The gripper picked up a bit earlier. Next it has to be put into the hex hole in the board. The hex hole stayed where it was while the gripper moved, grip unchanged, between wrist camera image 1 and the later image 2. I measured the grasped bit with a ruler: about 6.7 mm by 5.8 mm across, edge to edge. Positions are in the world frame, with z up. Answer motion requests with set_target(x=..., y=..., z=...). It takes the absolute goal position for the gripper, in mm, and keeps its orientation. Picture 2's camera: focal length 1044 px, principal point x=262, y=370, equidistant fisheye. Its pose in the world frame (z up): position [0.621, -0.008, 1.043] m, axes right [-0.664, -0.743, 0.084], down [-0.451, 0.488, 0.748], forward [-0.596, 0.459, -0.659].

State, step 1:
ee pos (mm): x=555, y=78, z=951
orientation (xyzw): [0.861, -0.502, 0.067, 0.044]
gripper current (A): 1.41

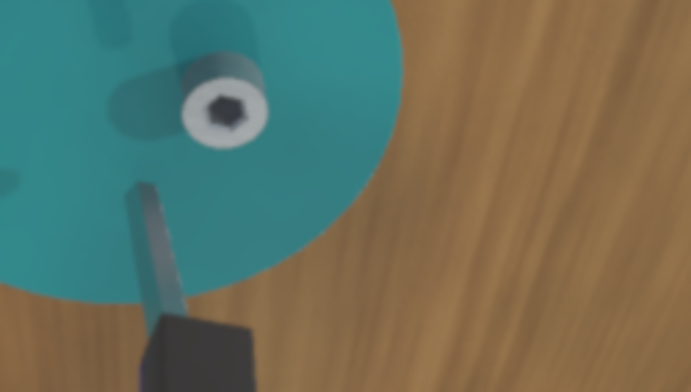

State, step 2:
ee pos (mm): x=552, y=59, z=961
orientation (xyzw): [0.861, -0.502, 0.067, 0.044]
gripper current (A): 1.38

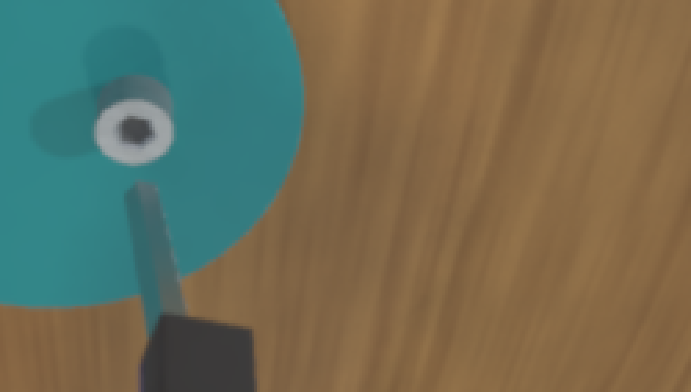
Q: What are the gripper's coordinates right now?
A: x=552, y=59, z=961

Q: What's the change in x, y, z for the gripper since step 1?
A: x=-3, y=-19, z=10

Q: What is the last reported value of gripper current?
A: 1.38 A
